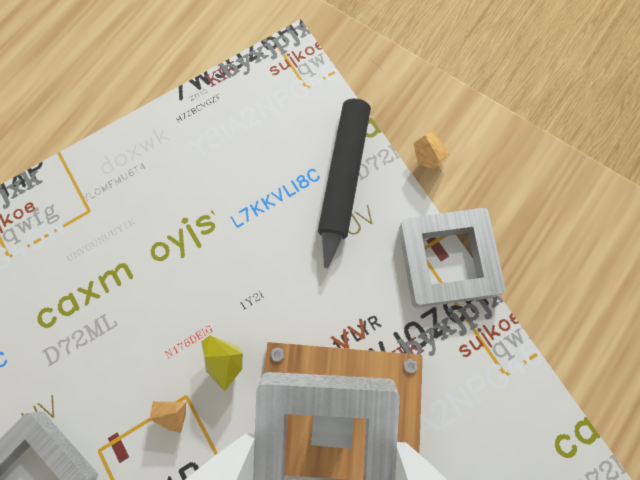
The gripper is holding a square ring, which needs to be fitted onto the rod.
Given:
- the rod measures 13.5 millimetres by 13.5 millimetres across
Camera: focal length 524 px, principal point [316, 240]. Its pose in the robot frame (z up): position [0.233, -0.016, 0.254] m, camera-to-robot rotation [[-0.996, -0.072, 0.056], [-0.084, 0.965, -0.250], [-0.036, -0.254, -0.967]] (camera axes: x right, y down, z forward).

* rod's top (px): [332, 425]
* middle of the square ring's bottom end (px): [325, 439]
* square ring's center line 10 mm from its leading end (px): [324, 454]
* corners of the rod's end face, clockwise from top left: [314, 402], [354, 406], [351, 448], [311, 445]
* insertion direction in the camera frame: [0.04, 0.25, 0.97]
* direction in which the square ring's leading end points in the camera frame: [0.04, -0.06, 1.00]
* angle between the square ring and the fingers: 0 degrees
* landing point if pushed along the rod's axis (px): [326, 436]
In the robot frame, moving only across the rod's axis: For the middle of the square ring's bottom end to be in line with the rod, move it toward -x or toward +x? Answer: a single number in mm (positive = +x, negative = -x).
-2.0
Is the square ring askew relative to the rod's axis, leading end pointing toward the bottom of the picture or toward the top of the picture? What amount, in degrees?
18 degrees up
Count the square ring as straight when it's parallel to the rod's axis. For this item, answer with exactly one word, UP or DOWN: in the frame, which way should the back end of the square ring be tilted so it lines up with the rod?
UP
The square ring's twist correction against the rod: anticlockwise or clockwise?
The twist correction is clockwise.
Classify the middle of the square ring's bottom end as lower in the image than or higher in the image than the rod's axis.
lower
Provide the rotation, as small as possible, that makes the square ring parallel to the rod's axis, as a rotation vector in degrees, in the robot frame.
[18, 1, 0]
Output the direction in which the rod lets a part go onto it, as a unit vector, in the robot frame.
[0.00, 0.00, -1.00]
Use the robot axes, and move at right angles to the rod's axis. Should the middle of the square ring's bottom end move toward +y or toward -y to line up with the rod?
-y
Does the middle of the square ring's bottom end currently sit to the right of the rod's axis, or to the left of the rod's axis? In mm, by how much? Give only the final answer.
2.3 mm left
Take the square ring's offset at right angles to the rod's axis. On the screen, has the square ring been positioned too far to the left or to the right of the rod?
It has been positioned too far to the left.
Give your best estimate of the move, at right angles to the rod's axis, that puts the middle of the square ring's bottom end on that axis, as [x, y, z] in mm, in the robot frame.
[-2.0, -3.6, 0.0]
